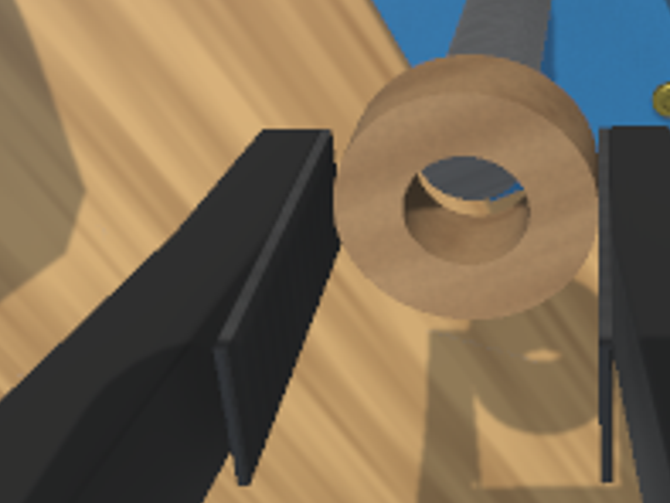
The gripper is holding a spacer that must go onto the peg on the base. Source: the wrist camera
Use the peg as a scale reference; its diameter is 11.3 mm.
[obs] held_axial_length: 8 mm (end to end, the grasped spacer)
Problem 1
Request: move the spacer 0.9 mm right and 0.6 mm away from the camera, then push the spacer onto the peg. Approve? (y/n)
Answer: No. That move goes the wrong way. Shift the spacer 0.9 mm left and 0.6 mm away from the camera. Then guide it straight on.
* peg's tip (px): (469, 153)
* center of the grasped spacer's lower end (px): (475, 165)
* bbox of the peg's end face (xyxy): [415, 105, 524, 200]
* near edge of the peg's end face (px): (481, 107)
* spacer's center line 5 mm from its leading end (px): (470, 191)
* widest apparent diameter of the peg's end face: 111 px
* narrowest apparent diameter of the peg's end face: 94 px
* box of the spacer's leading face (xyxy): [353, 53, 598, 267]
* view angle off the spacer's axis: 31°
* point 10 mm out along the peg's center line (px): (455, 209)
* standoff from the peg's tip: 2.7 mm
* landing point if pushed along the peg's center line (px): (479, 151)
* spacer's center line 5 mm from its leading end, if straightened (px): (468, 192)
